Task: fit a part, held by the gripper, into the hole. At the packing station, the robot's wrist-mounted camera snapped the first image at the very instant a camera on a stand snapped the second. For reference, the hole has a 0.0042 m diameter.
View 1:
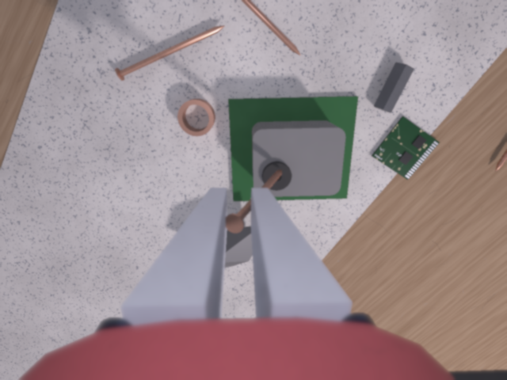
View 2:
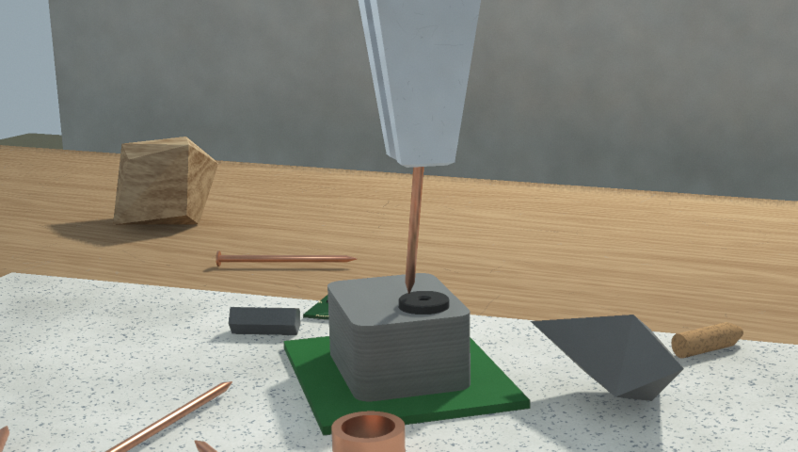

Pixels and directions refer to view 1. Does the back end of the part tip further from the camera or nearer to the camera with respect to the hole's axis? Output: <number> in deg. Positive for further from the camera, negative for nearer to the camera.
-7.3
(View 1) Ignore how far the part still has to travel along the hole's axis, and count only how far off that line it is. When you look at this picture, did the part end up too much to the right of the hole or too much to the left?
right
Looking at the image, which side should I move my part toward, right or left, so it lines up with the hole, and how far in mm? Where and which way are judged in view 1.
Left, 3.9 mm
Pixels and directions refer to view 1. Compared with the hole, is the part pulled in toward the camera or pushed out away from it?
Pulled in
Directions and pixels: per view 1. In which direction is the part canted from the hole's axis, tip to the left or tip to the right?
Right
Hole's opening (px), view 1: (277, 177)
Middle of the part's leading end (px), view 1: (281, 170)
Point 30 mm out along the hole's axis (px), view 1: (282, 195)
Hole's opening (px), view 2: (423, 298)
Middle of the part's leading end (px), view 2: (409, 293)
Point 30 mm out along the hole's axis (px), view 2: (422, 219)
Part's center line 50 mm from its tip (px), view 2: (417, 179)
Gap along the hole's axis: 1.5 mm
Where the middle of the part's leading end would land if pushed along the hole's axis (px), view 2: (409, 297)
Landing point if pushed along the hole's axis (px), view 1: (281, 169)
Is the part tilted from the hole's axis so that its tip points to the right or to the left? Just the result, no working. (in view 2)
Left
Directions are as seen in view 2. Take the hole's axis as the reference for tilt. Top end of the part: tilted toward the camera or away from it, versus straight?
Toward
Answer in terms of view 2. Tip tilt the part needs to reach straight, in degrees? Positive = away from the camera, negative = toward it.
-20.3°
